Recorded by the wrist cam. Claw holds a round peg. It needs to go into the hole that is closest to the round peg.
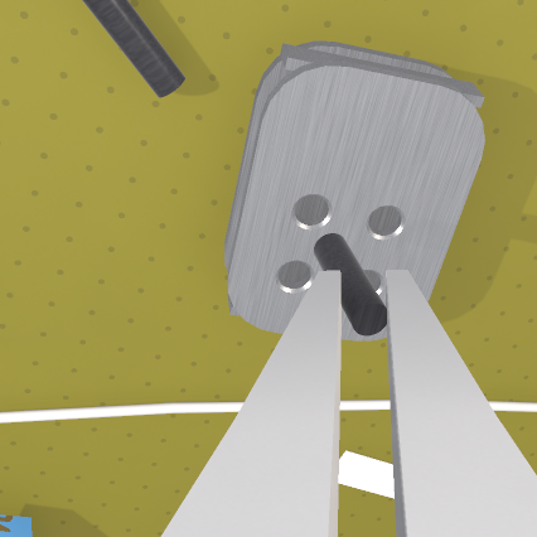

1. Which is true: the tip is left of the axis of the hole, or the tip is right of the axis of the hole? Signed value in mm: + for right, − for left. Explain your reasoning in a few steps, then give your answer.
Tip at (330, 248), hole at (312, 212)
Gap along the axis ≈ 19.9 mm
Pushed straight in, it lands at (318, 209)
Its miss has a component of 6.7 px right
Scale that way ≈ 3.7 px/mm
Offset = 6.7 / 3.7 = 1.8 mm
=> 1.8

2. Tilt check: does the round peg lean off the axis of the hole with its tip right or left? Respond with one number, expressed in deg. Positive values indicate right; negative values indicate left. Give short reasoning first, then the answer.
Tip at (330, 248)
30 mm back along its center line: (367, 314)
If it were straight, that would be at (351, 318)
The difference has a component of 16.5 px right
At about 4.48 px/mm, that's 16.5 / 4.48 = 3.7 mm
Its back end leans asin(3.7 / 30) = 7° that way, so its tip points left
=> -7

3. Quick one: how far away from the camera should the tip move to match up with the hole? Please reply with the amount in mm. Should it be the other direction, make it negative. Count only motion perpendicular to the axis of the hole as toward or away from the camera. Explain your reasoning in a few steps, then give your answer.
Tip at (330, 248), hole at (312, 212)
Gap along the axis ≈ 19.9 mm
Pushed straight in, it lands at (318, 209)
Its miss has a component of 0.5 px toward the camera
Scale that way ≈ 3.21 px/mm
Offset = 0.5 / 3.21 = 0.2 mm
=> 0.2
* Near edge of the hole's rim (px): (307, 197)
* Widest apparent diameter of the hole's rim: 34 px
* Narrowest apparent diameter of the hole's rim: 30 px
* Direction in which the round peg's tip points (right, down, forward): [-0.31, -0.54, 0.78]
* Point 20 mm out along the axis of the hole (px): (323, 251)
